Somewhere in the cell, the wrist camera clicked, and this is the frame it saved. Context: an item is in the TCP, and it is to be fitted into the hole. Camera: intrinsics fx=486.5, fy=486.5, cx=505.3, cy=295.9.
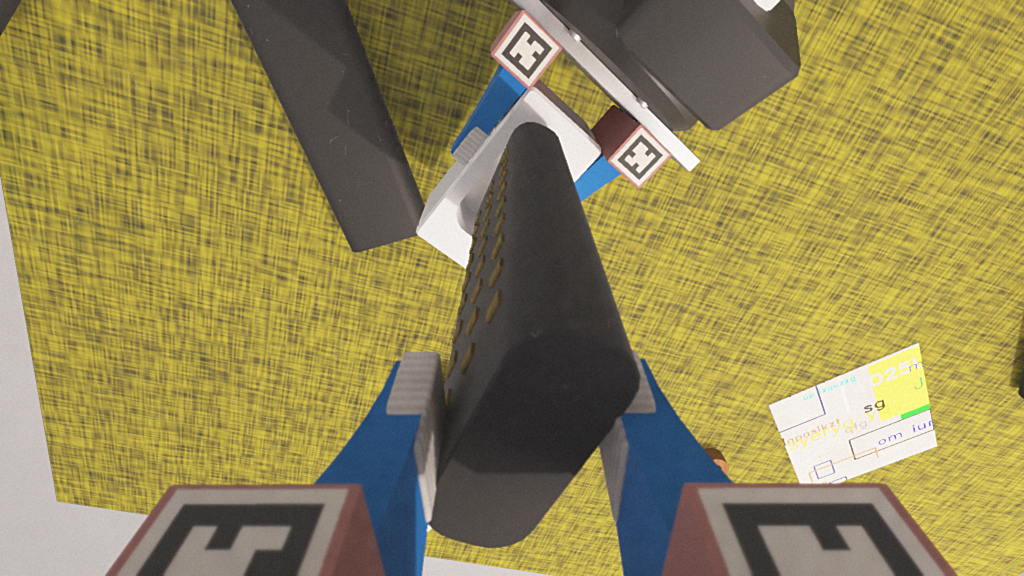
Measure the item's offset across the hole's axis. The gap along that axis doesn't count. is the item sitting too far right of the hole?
yes
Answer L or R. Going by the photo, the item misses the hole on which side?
R
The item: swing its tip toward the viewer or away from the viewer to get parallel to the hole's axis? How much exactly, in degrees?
Toward, 2°
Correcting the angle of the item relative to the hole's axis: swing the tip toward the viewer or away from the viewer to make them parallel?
Toward
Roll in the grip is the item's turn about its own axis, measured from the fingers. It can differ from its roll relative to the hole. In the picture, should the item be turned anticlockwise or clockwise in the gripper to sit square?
anticlockwise
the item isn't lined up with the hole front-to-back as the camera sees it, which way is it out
forward, toward the camera
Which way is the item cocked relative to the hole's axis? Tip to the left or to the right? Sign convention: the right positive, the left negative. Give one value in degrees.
1
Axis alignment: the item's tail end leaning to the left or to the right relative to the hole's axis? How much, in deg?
Left, 1°
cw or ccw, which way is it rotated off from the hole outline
ccw
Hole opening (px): (507, 189)
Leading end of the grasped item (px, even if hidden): (517, 184)
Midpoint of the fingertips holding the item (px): (519, 386)
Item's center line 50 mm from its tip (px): (517, 237)
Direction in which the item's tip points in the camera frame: [0.02, -0.51, 0.86]
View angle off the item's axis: 18°
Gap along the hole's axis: 5.5 mm
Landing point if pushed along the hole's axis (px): (516, 179)
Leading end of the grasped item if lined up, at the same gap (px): (507, 194)
